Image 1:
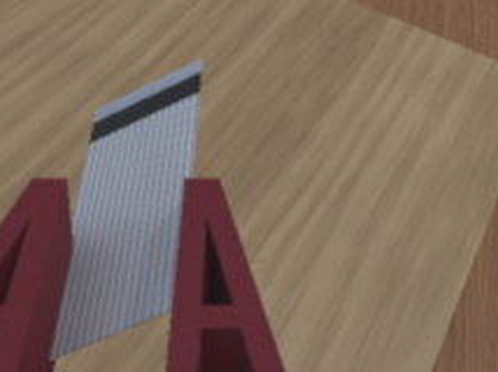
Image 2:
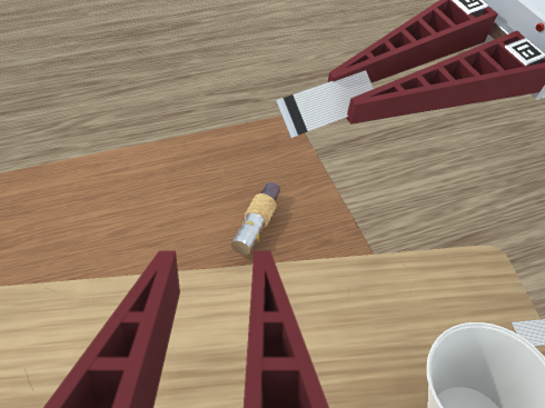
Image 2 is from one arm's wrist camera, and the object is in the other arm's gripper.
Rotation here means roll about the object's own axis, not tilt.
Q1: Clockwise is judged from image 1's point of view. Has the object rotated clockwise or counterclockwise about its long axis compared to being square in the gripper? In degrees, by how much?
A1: 30° counterclockwise
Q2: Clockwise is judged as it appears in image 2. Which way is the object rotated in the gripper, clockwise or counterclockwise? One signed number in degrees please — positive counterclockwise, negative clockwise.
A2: -30
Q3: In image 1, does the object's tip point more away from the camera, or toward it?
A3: away
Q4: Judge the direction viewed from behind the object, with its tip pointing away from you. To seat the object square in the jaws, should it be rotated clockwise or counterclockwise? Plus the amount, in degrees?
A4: 30° clockwise
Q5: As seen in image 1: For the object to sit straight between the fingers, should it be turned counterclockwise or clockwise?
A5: clockwise
